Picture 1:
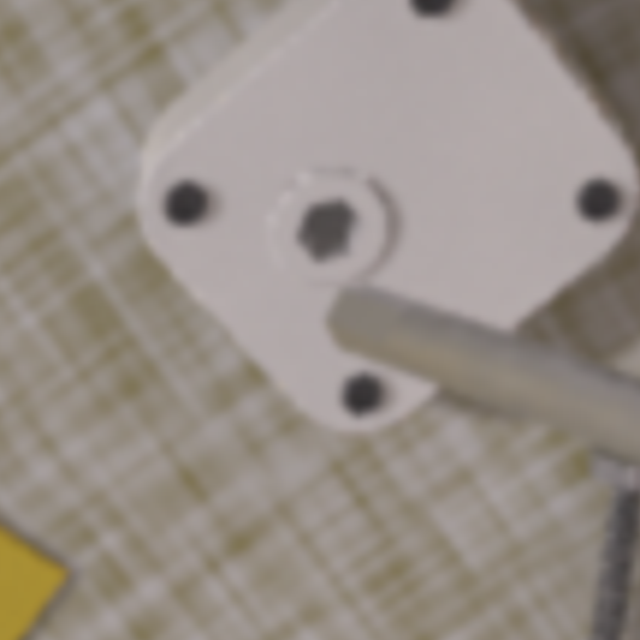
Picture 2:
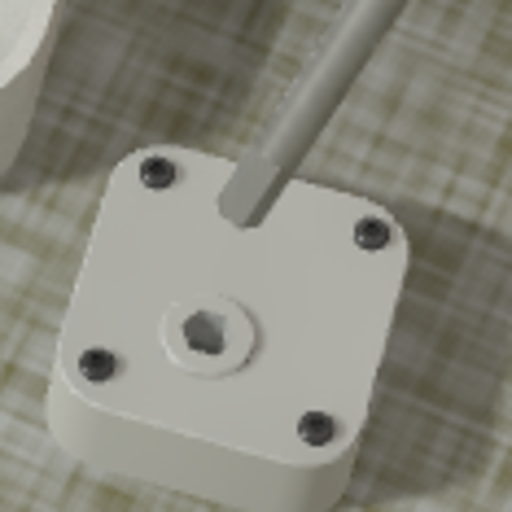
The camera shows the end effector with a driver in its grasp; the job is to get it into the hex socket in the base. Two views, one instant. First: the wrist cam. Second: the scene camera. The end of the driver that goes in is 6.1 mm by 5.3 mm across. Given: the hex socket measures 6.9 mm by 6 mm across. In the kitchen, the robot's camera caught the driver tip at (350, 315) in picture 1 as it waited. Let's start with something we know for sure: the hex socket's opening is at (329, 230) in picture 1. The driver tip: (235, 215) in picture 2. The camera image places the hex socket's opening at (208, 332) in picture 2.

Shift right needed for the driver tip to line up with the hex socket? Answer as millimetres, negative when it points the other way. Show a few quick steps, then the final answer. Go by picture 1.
Leading end at (350, 315), hex socket at (329, 230)
Gap along the axis ≈ 25.0 mm
Pushed straight in, it lands at (336, 224)
Its miss has a component of 7.1 px right
Scale that way ≈ 10.48 px/mm
Offset = 7.1 / 10.48 = 0.7 mm
Final answer: -0.7

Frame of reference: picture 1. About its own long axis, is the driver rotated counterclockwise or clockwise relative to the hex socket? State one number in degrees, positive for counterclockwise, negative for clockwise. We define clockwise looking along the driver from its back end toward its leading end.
-15

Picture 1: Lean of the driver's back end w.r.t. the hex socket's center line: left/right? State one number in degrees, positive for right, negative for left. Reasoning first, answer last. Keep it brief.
Leading end at (350, 315)
30 mm back along its center line: (562, 391)
If it were straight, that would be at (373, 452)
The difference has a component of 199.0 px right
At about 12.76 px/mm, that's 199.0 / 12.76 = 15.6 mm
Its back end leans asin(15.6 / 30) = 31° that way, so its leading end points left
Final answer: 31
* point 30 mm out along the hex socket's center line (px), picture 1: (346, 343)
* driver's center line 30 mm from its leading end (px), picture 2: (361, 24)
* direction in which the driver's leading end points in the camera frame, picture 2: [-0.43, 0.76, 0.48]
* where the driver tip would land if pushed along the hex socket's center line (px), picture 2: (209, 326)

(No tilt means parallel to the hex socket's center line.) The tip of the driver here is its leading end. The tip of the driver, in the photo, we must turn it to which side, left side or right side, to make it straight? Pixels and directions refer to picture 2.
right

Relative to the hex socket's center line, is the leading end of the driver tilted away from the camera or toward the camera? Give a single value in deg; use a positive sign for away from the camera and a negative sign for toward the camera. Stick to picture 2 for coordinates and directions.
-27
